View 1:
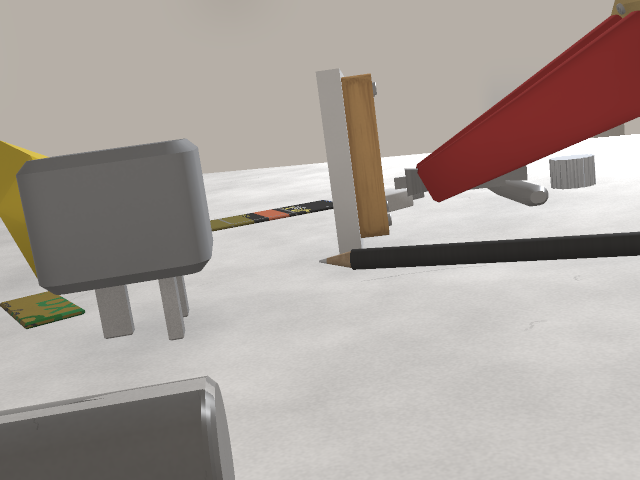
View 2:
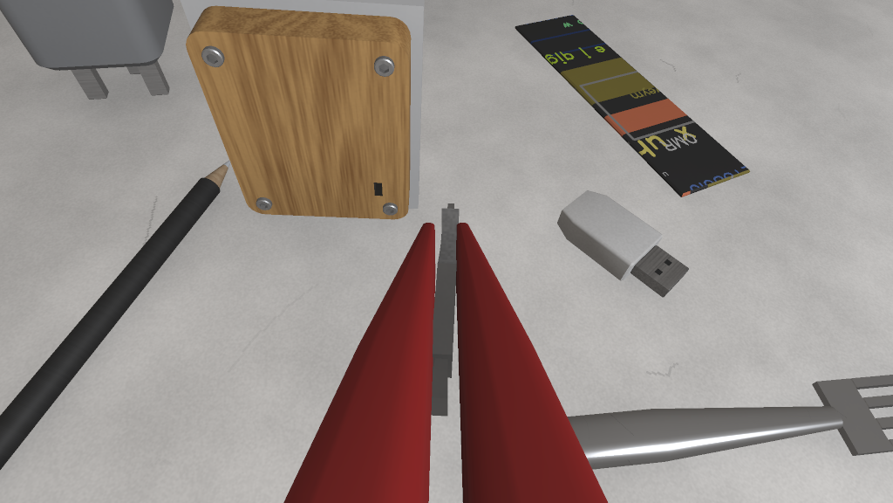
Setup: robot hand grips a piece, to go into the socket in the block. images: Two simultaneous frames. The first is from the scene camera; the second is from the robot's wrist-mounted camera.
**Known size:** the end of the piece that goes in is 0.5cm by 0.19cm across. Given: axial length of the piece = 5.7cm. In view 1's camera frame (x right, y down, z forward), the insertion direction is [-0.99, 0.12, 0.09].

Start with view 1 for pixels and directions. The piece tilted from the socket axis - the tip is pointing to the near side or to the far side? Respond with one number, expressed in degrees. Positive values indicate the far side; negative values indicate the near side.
3

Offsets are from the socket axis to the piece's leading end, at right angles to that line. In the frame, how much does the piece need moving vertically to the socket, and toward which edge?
1.6 mm, toward the bottom edge

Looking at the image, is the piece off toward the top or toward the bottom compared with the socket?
It's off toward the top of the image.

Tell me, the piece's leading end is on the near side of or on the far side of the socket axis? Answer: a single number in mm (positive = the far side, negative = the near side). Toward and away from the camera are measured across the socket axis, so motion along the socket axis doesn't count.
21.2

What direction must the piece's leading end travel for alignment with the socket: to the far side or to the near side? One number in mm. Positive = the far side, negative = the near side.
-21.2

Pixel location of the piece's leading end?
(394, 183)

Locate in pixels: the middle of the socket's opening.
(382, 188)

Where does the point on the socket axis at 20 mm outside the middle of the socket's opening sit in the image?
(430, 182)

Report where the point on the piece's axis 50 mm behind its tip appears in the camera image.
(508, 169)

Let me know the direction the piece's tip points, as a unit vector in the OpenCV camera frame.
[-0.98, 0.11, 0.14]

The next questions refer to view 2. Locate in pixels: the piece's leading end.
(451, 209)

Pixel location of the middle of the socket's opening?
(378, 189)

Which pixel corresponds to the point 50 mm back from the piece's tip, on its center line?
(441, 374)

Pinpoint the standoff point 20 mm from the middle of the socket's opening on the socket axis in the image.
(372, 244)

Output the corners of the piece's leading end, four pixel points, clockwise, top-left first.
(447, 202), (454, 203), (454, 214), (447, 214)

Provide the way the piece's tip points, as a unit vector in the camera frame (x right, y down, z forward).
[0.05, -0.80, 0.60]

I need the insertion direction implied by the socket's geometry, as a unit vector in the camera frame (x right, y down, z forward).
[0.00, -0.80, 0.60]

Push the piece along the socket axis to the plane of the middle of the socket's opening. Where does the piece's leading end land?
(450, 194)

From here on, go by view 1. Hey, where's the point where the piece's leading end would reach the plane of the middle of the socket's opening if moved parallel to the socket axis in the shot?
(381, 185)
